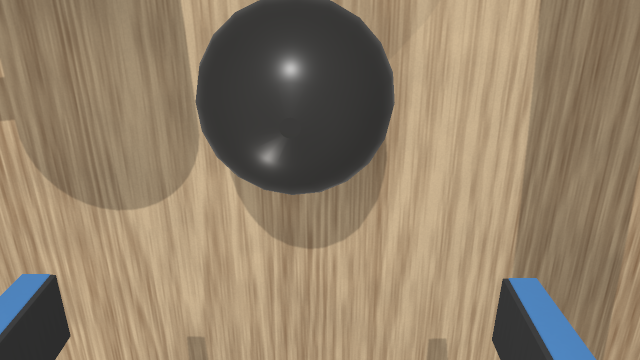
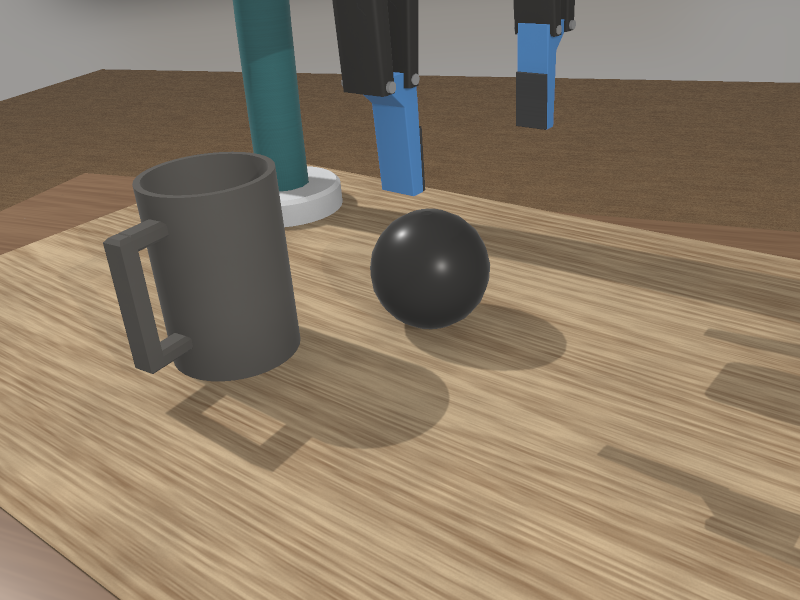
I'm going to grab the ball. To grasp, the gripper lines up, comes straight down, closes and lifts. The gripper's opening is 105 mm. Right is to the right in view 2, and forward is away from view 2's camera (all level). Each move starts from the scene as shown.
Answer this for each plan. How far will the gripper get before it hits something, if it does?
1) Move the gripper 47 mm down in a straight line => All the way
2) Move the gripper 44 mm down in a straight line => All the way
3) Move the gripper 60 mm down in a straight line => All the way
